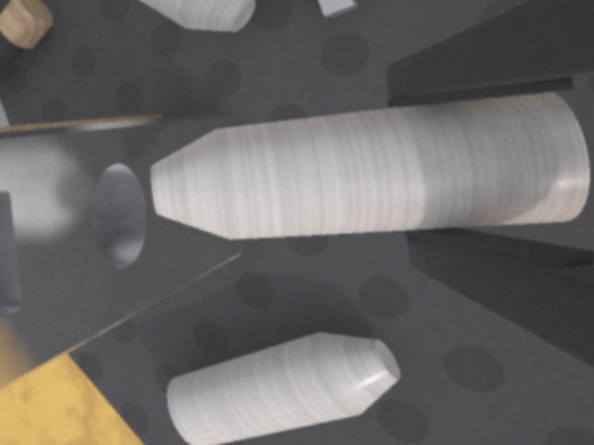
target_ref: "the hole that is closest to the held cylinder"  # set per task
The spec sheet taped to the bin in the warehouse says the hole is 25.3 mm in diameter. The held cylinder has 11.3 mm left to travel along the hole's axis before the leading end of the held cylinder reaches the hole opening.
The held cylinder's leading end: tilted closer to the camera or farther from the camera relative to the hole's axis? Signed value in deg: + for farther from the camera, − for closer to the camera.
-22

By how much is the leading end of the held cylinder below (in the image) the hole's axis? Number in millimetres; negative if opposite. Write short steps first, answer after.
Leading end at [155, 189], hole at [121, 215]
Gap along the axis ≈ 11.3 mm
Pushed straight in, it lands at [111, 191]
Its miss has a component of 24.6 px up in the image
Scale that way ≈ 4.12 px/mm
Offset = 24.6 / 4.12 = 6.0 mm
Answer: -6.0

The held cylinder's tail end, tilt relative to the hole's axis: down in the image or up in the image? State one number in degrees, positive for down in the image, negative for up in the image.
-4

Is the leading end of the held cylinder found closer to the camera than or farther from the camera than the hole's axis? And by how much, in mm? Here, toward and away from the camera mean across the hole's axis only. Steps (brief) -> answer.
Leading end at [155, 189], hole at [121, 215]
Gap along the axis ≈ 11.3 mm
Pushed straight in, it lands at [111, 191]
Its miss has a component of 8.2 px closer to the camera
Scale that way ≈ 2.2 px/mm
Offset = 8.2 / 2.2 = 3.7 mm
Answer: Closer, 3.7 mm
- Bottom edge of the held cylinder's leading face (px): [157, 214]
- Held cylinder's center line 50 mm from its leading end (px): [419, 166]
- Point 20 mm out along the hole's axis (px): [200, 215]
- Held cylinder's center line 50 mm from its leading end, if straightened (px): [429, 181]
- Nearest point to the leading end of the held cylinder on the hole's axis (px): [164, 215]
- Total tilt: 22°
